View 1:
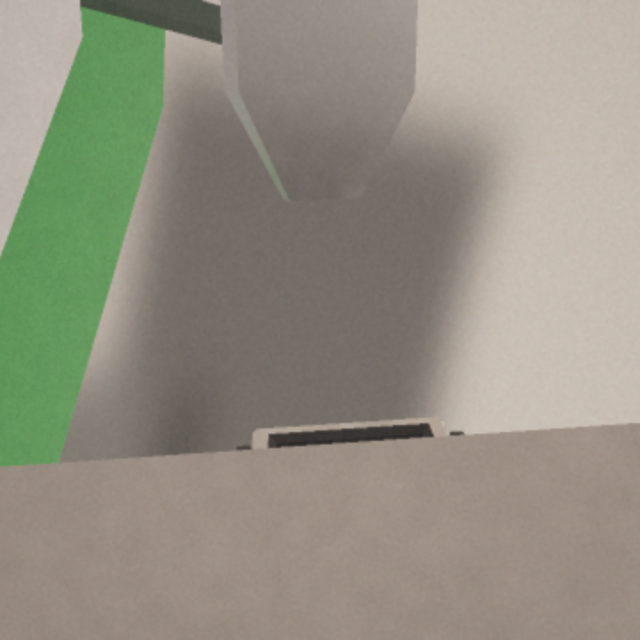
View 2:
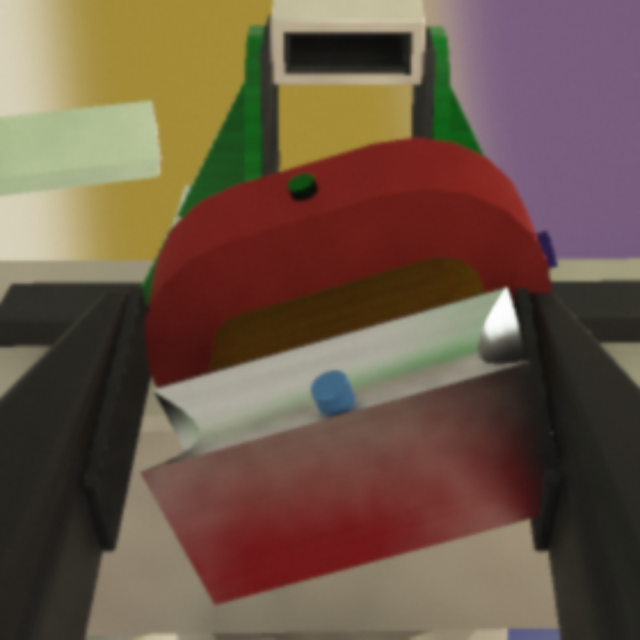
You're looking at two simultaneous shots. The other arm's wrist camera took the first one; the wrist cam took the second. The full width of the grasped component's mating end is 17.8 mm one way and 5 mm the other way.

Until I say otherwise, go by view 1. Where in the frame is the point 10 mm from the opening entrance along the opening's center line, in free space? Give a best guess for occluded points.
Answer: [348, 363]

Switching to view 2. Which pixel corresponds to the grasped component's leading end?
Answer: [334, 169]

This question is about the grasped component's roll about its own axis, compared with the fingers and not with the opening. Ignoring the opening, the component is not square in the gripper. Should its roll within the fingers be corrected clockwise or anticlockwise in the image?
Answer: Clockwise

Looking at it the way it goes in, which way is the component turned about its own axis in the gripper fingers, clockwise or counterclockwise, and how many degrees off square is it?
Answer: 17° counterclockwise

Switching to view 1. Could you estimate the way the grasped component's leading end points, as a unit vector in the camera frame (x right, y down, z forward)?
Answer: [-0.01, 0.92, 0.40]

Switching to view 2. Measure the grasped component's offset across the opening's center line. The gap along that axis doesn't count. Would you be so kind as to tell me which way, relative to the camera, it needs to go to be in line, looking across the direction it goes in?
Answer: Toward the camera

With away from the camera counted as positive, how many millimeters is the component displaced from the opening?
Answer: 3.2 mm

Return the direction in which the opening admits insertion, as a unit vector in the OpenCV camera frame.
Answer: [-0.03, -0.46, 0.89]

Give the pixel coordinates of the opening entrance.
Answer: [348, 53]

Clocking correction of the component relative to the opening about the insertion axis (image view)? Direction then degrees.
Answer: CW 18 deg

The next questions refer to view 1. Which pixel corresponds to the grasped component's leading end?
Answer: [322, 197]

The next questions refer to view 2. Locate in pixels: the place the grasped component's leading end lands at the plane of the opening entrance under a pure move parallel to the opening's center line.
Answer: [334, 72]

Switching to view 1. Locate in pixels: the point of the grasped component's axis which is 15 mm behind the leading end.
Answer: [320, 35]

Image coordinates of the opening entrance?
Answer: [351, 441]

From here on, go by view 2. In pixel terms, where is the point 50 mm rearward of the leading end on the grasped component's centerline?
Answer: [359, 450]

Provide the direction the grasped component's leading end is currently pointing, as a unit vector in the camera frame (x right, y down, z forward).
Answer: [-0.07, -0.44, 0.90]

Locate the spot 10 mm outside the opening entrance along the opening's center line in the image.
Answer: [349, 82]

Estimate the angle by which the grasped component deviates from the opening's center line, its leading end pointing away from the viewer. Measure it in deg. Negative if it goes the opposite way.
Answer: 1

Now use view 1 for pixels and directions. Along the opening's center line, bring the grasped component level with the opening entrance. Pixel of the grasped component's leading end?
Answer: [335, 454]

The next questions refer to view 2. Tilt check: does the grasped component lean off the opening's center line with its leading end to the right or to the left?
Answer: left

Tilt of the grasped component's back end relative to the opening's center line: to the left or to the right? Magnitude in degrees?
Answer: right, 2°

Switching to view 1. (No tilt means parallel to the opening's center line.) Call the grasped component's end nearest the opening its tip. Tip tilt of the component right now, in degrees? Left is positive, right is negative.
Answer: +2°

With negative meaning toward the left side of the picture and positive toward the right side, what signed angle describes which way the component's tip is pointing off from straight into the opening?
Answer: -2°
